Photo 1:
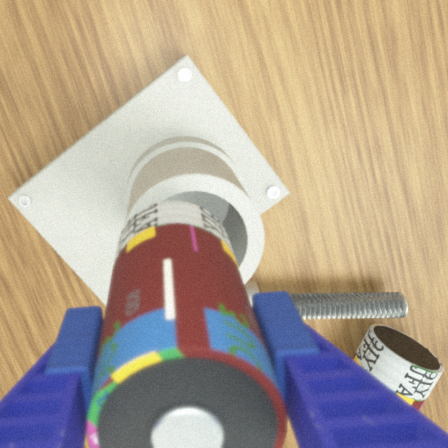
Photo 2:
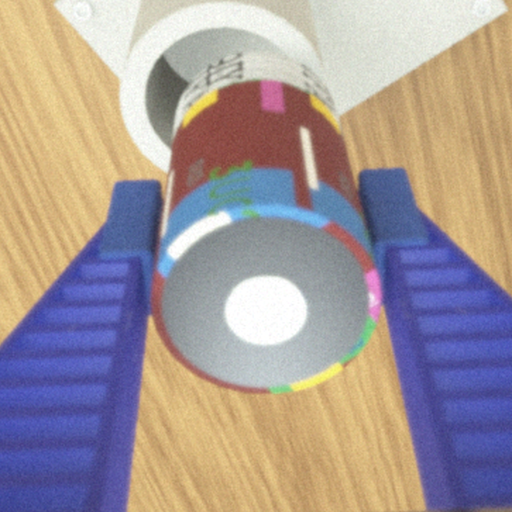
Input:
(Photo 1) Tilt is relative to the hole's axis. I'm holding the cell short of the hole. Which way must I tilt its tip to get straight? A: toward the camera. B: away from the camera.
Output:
B

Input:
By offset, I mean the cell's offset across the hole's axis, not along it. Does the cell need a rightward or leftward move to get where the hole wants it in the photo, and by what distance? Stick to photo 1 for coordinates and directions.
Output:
Rightward, 6.6 mm

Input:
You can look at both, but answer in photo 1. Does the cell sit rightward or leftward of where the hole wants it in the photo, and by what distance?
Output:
Leftward, 6.6 mm

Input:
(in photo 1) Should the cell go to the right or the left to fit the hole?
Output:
It should go to the right.

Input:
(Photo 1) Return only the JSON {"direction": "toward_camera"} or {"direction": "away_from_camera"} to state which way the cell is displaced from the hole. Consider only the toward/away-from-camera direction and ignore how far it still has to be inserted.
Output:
{"direction": "toward_camera"}

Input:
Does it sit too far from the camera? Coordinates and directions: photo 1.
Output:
No.

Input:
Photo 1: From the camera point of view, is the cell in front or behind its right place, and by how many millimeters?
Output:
In front, 1.8 mm
